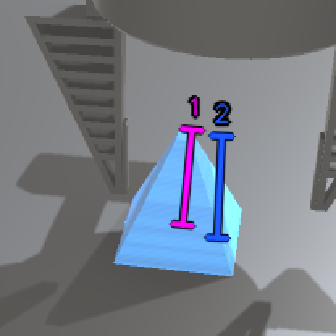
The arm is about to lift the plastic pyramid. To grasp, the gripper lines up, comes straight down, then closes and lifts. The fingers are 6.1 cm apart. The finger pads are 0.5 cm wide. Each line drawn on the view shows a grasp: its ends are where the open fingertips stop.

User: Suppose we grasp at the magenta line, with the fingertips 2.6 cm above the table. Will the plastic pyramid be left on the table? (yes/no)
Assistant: no
